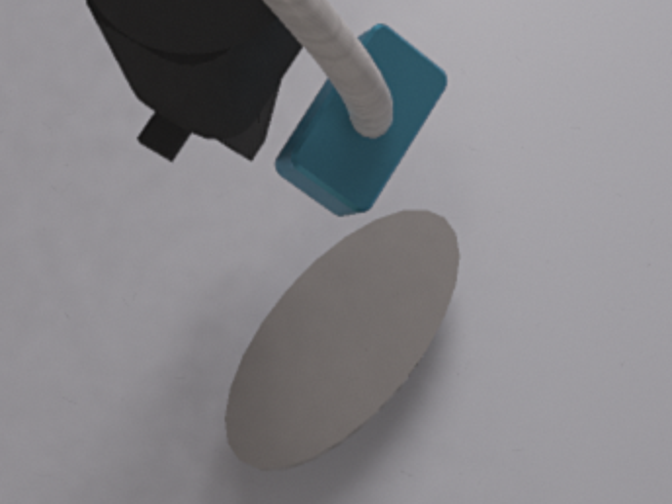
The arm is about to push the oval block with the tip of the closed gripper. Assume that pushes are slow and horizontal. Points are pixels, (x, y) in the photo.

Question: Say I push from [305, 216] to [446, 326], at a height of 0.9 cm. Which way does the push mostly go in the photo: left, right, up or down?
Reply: right

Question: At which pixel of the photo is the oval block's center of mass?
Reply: [344, 341]

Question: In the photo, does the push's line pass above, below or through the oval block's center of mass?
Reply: Above it

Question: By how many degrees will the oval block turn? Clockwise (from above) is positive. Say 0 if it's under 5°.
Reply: 46
